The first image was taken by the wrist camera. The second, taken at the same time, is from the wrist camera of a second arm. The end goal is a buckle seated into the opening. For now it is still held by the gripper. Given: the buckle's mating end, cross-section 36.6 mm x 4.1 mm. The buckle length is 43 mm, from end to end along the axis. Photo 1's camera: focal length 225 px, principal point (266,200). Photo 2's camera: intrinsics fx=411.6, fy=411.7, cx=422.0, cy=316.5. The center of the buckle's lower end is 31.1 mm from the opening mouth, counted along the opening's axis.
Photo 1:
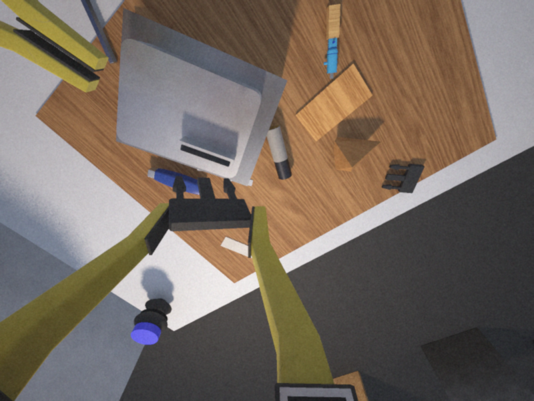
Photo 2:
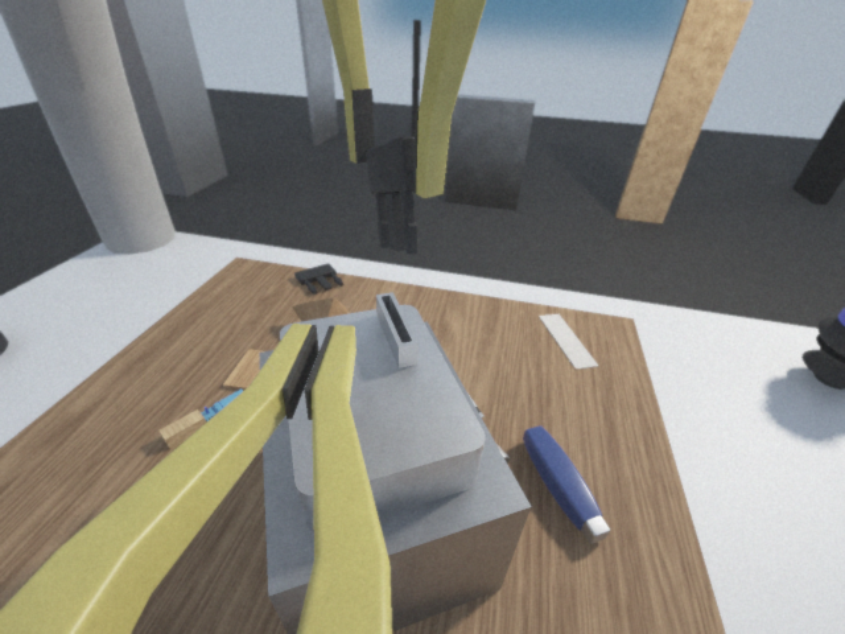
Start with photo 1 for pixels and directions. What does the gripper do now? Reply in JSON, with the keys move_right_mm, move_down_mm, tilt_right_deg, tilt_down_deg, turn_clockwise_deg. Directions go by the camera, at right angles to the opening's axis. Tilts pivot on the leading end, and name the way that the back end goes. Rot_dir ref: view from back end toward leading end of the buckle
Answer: {"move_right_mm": -5.3, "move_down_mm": -5.5, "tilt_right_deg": -19, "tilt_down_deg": -8, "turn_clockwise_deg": 8}
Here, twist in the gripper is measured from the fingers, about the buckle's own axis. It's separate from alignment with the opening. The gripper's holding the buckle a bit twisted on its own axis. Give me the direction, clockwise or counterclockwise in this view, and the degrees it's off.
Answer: Clockwise, 13°
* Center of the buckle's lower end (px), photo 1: (203,179)
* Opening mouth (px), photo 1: (205,155)
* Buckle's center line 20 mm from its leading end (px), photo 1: (207,198)
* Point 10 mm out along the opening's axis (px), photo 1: (202,160)
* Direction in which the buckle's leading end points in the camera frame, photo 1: [-0.33, -0.58, 0.74]
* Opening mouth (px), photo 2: (395,317)
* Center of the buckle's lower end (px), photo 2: (397,250)
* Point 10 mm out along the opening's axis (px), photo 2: (395,299)
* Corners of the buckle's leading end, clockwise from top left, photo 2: (380,247), (388,246), (418,253), (409,254)
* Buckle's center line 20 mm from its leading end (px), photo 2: (393,203)
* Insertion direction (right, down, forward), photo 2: [-0.03, 0.80, 0.60]
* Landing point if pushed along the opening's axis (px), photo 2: (398,307)
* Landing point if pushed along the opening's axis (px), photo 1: (213,163)
